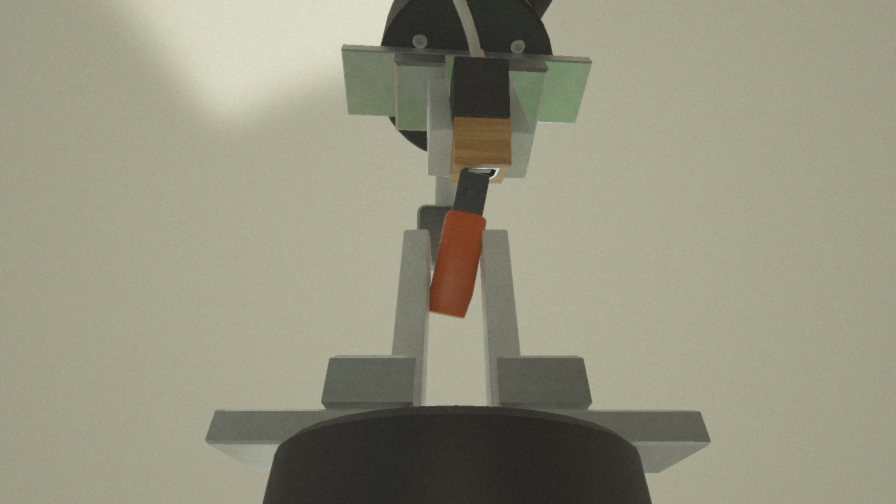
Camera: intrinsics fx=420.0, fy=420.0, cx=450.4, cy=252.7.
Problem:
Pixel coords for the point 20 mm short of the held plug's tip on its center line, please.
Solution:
(459, 247)

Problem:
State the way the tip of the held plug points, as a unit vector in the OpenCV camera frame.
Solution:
[0.20, -0.96, 0.19]

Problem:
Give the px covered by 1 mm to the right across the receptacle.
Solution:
3.6

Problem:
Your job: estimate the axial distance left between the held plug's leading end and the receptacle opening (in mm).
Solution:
1.5

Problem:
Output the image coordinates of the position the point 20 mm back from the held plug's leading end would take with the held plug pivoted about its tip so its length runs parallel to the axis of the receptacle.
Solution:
(474, 248)

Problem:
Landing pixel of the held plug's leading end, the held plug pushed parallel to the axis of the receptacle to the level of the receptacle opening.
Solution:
(473, 171)

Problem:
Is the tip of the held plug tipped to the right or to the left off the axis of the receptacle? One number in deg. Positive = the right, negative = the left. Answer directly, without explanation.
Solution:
11

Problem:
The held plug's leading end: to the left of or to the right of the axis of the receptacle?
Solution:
left

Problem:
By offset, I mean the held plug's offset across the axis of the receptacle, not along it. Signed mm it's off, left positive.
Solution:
1.5 mm
